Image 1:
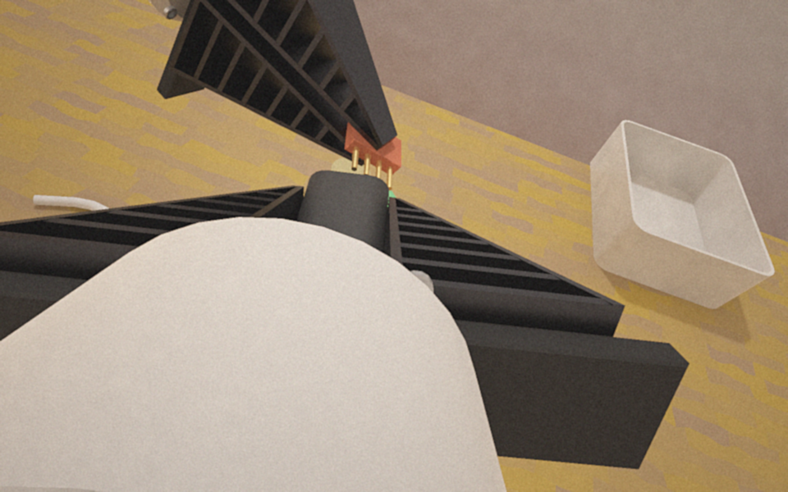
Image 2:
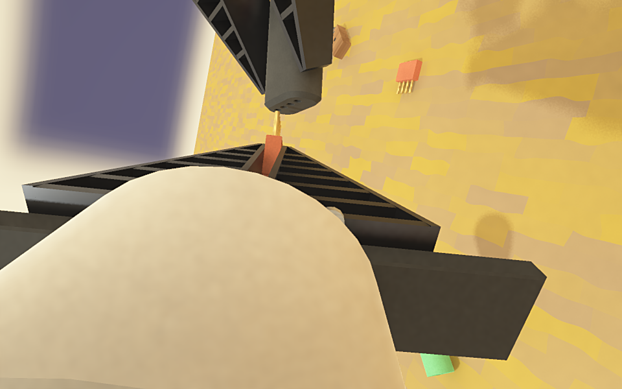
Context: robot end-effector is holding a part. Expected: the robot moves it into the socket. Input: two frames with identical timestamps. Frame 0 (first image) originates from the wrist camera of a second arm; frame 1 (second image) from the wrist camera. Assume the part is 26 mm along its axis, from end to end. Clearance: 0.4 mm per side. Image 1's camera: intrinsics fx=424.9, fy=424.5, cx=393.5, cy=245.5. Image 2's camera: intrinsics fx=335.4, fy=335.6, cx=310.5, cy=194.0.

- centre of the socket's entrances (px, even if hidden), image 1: x=350, y=183
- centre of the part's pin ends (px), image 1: x=372, y=179
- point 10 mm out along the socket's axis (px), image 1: x=354, y=165
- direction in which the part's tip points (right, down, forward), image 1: [-0.01, 0.80, -0.60]
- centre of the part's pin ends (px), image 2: x=278, y=118
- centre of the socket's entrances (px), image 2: x=287, y=105
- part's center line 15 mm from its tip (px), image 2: x=274, y=153
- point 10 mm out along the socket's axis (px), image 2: x=285, y=130
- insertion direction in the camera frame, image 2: [0.05, -1.00, 0.05]
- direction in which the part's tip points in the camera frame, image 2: [0.09, -0.98, 0.15]
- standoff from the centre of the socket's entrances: 4 mm
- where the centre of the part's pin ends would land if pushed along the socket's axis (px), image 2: x=278, y=109
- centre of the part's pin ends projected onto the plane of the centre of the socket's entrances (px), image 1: x=371, y=186

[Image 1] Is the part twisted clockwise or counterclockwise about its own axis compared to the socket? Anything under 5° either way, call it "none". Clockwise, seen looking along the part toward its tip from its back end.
counterclockwise

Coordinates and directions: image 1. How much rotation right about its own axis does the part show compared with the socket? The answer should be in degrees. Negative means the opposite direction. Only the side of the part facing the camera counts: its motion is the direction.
32

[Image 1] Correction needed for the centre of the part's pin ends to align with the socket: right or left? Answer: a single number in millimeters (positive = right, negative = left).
-7

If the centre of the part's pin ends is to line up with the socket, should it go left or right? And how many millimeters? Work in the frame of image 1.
left, 7 mm

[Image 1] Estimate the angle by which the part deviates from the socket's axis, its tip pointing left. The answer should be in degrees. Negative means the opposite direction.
-3

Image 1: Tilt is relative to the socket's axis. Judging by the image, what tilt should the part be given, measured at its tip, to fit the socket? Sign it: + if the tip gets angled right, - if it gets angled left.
-3°

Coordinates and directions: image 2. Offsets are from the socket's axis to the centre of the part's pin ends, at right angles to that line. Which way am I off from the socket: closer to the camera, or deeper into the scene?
Deeper into the scene.

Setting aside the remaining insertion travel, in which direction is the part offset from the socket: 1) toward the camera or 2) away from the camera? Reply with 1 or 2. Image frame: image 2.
2
